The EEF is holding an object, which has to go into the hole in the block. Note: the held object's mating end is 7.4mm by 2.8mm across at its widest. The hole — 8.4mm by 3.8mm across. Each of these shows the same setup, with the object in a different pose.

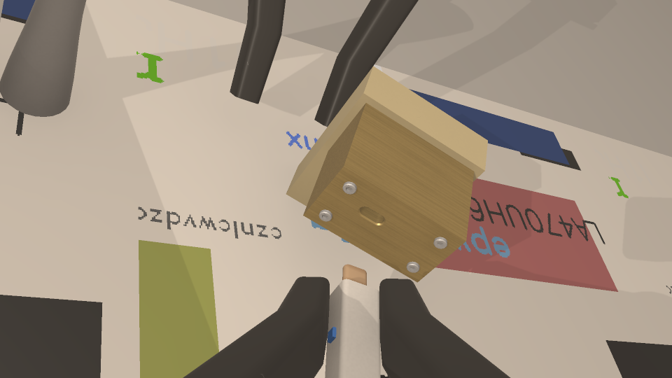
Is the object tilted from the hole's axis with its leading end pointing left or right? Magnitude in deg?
left, 10.9 degrees
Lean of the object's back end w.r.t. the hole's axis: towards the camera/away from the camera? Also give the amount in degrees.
away, 0.1 degrees
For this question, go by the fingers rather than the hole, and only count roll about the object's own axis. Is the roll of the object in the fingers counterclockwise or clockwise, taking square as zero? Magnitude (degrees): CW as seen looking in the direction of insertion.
clockwise, 27.5 degrees
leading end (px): x=354, y=269
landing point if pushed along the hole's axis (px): x=368, y=219

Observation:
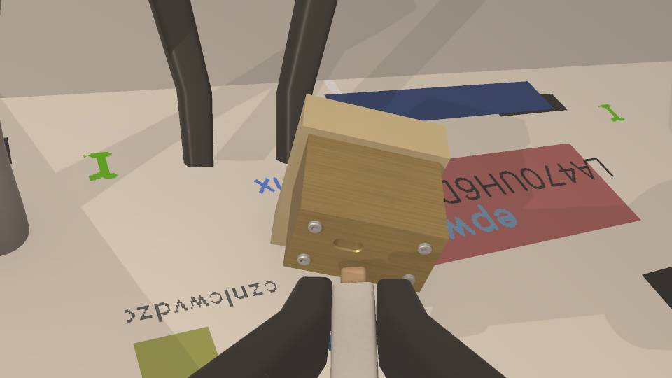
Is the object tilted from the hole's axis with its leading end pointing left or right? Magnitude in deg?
left, 1.6 degrees
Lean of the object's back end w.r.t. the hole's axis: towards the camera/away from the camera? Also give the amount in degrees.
towards, 0.9 degrees
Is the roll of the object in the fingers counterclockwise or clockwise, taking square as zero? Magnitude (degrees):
counterclockwise, 4.7 degrees
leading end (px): x=353, y=270
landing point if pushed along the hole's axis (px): x=354, y=245

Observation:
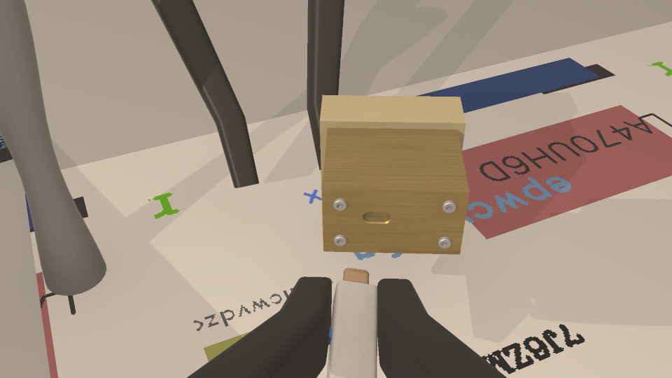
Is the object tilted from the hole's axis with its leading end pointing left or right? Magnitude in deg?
right, 1.2 degrees
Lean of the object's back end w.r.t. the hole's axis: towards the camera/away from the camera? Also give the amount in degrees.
0.0 degrees
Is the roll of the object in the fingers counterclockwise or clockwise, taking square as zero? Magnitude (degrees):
clockwise, 8.6 degrees
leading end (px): x=356, y=272
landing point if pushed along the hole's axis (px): x=357, y=220

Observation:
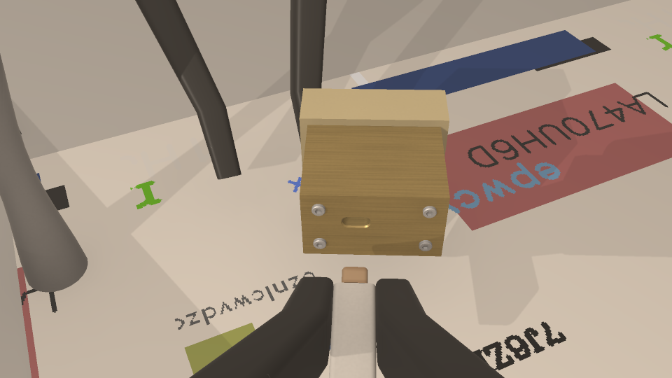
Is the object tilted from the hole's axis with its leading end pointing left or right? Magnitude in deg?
0.0 degrees
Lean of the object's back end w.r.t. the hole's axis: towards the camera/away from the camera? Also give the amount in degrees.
0.0 degrees
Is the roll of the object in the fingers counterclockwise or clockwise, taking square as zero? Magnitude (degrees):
0.0 degrees
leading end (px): x=355, y=269
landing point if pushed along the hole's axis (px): x=356, y=222
